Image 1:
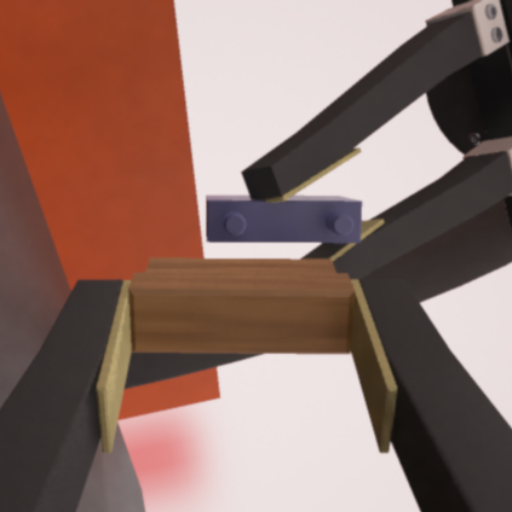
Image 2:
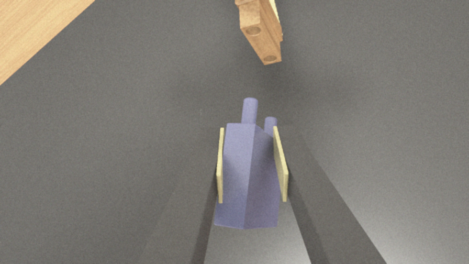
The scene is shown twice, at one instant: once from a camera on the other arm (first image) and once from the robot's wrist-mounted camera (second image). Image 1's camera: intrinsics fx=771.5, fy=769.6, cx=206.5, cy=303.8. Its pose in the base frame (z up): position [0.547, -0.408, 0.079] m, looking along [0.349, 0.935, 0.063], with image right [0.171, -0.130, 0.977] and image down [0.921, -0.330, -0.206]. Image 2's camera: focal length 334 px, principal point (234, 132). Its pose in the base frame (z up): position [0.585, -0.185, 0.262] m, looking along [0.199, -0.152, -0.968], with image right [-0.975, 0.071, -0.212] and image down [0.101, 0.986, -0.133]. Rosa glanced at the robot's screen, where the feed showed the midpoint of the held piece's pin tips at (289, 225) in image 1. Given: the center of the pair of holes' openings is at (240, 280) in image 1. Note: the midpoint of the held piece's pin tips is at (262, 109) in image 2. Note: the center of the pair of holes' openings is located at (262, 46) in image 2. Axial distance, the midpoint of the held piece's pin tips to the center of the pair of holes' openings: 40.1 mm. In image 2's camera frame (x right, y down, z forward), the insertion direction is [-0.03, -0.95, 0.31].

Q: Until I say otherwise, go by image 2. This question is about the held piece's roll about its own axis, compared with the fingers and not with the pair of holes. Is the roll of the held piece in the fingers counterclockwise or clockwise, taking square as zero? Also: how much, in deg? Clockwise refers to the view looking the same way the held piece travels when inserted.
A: Counterclockwise, 22°
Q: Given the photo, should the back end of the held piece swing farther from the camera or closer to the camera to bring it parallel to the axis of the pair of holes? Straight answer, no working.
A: Closer
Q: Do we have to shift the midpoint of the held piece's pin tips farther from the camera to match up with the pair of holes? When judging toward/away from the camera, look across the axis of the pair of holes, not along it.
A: Yes
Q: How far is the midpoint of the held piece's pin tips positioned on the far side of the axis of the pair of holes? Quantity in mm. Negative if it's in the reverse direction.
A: -12.7
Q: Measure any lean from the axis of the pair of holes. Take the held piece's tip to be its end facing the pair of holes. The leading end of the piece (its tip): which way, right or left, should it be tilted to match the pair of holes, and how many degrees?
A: Left, 10°
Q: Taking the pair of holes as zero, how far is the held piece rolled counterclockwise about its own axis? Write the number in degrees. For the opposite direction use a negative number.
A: 0
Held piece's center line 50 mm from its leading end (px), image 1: (271, 213)
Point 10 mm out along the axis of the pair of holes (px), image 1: (240, 265)
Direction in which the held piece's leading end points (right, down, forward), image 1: [0.01, 0.18, -0.98]
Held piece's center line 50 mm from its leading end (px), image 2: (249, 225)
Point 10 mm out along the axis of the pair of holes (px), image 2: (263, 63)
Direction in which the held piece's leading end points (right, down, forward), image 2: [0.12, -0.97, 0.20]
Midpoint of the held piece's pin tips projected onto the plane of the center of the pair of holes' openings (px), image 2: (257, 32)
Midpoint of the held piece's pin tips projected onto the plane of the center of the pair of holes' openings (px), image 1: (301, 275)
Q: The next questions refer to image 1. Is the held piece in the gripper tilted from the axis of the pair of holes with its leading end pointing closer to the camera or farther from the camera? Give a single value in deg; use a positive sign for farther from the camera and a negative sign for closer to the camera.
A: -10
